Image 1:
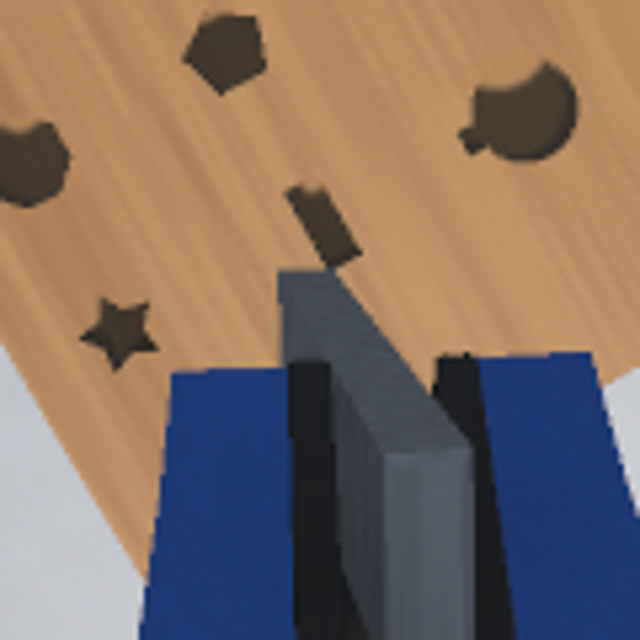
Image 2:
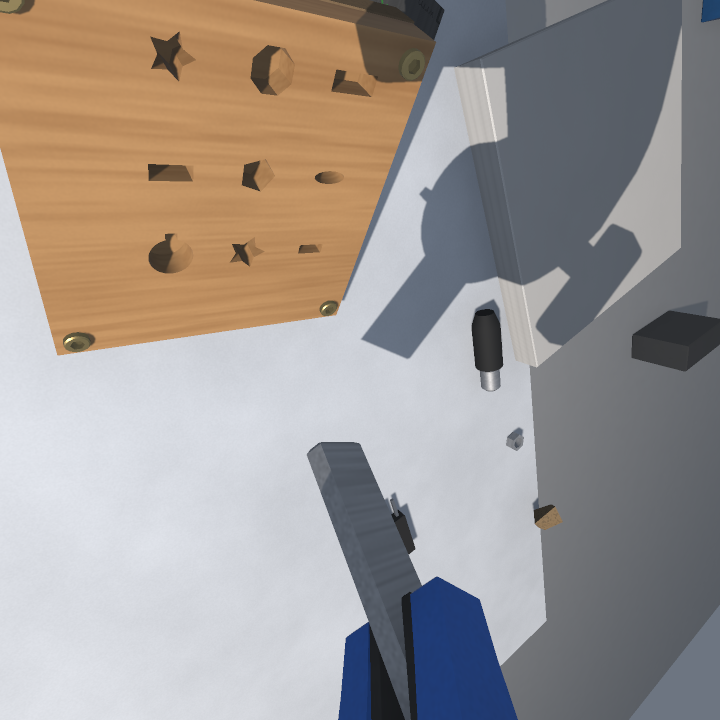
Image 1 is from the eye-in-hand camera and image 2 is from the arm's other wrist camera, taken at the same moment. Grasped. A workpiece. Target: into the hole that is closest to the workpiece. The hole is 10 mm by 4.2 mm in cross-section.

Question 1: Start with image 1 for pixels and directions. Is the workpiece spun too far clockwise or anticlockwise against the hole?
clockwise
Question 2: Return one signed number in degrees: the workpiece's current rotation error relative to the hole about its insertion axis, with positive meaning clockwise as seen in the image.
27
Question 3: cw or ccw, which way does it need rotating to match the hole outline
ccw
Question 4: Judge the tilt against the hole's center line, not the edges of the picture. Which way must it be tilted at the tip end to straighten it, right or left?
right
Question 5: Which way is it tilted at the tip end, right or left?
left
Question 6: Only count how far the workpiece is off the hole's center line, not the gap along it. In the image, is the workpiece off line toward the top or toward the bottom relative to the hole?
Toward the top
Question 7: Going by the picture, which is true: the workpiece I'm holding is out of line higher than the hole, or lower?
higher
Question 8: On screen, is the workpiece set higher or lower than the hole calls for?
higher
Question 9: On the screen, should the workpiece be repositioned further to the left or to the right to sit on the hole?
It should be repositioned further to the right.
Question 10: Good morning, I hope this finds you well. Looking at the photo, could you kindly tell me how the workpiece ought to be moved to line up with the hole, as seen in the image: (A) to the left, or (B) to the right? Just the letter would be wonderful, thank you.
B
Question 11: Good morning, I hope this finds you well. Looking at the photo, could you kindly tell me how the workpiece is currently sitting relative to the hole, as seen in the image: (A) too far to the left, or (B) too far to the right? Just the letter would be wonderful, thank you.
A
